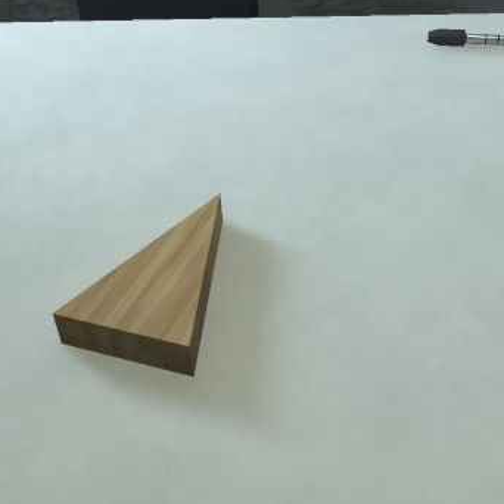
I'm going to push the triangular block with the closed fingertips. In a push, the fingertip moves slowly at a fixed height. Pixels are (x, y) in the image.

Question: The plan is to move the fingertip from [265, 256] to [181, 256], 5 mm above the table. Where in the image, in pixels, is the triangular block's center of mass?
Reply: [160, 291]

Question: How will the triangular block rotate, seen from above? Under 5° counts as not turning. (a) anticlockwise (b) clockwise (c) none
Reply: a
